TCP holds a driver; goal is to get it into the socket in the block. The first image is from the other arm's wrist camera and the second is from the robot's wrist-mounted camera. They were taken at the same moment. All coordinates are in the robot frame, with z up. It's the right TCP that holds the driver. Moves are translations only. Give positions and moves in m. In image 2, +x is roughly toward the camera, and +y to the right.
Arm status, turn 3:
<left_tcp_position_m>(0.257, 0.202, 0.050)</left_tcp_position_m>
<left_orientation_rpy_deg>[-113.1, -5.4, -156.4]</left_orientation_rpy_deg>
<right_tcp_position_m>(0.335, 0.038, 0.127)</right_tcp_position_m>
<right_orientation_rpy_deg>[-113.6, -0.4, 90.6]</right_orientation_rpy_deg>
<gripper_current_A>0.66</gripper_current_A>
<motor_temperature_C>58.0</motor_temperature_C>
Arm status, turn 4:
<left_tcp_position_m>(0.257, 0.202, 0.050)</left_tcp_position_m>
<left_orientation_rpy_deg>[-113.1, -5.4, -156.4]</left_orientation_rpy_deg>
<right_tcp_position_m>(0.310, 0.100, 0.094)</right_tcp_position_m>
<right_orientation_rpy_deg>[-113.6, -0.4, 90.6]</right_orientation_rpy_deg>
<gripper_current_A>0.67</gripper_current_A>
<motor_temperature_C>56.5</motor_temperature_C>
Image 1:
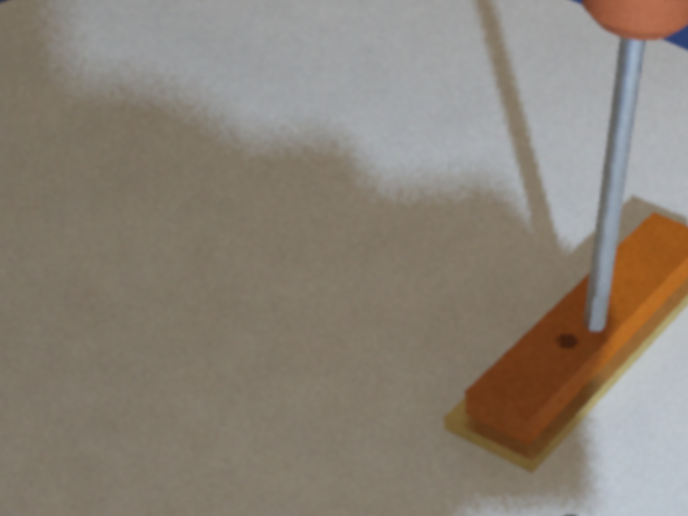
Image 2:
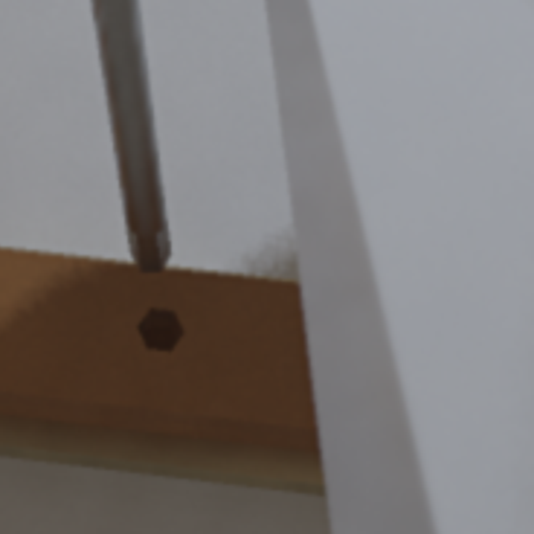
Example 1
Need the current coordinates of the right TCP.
(0.310, 0.100, 0.094)
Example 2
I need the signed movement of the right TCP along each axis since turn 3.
(-0.025, 0.062, -0.033)
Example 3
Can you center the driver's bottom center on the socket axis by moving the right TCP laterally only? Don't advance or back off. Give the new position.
(0.316, 0.101, 0.094)
